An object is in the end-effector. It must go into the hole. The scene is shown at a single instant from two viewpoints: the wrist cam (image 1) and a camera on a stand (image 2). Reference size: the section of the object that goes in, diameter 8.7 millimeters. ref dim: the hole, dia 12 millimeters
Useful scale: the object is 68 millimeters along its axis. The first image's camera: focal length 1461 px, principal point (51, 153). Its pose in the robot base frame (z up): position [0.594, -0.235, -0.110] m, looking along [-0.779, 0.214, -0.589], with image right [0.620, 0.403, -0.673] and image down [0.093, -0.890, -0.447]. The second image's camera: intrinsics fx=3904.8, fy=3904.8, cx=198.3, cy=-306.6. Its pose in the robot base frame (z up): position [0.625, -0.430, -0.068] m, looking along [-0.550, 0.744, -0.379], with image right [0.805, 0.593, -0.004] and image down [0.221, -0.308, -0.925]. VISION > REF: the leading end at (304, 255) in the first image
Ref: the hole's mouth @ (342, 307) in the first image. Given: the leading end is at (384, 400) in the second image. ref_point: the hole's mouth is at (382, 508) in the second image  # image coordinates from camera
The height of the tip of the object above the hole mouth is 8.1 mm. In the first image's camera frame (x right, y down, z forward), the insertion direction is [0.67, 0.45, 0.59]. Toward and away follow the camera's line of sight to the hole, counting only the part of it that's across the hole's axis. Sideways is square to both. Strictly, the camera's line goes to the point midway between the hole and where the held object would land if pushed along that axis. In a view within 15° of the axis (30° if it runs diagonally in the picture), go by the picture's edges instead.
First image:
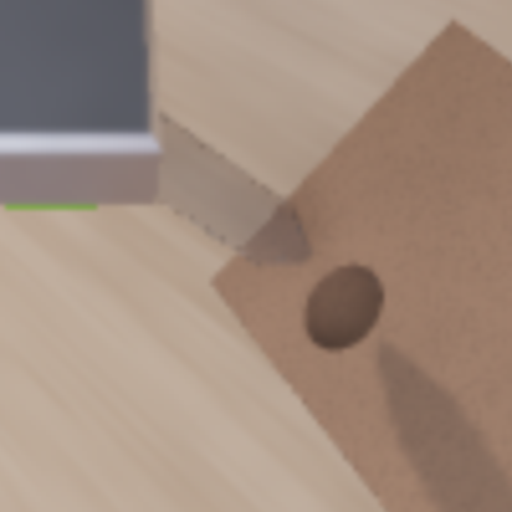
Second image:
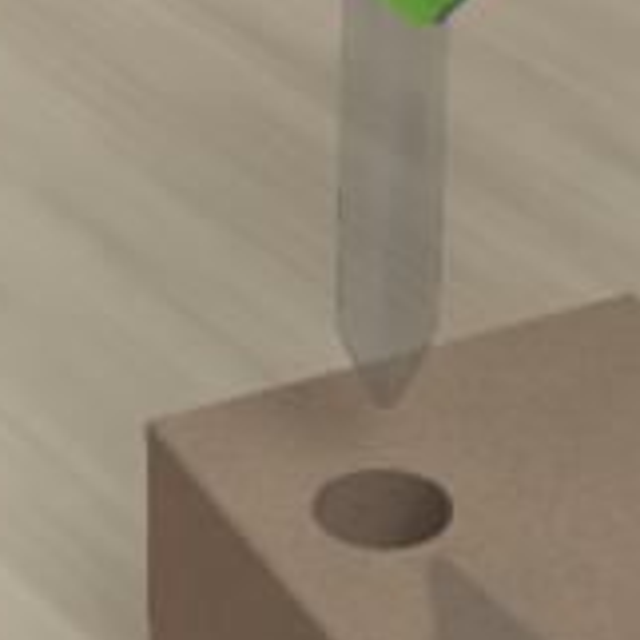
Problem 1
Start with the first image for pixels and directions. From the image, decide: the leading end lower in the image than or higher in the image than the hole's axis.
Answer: Higher
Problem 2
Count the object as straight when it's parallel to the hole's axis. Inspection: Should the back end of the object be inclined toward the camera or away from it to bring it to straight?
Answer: The back end should be inclined 2° away from the camera.
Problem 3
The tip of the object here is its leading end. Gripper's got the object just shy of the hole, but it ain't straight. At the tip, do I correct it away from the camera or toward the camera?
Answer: Toward
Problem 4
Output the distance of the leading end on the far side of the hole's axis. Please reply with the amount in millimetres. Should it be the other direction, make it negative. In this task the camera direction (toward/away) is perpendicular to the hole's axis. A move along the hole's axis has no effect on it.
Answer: 3.1
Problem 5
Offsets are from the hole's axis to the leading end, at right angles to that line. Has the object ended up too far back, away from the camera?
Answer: Yes
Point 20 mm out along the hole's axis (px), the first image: (251, 243)
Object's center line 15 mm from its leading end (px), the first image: (235, 208)
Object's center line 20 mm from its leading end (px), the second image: (390, 197)
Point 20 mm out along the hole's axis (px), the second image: (385, 303)
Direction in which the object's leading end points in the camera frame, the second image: [0.00, 0.91, 0.41]
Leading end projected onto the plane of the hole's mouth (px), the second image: (383, 481)
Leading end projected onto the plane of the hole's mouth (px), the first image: (339, 280)
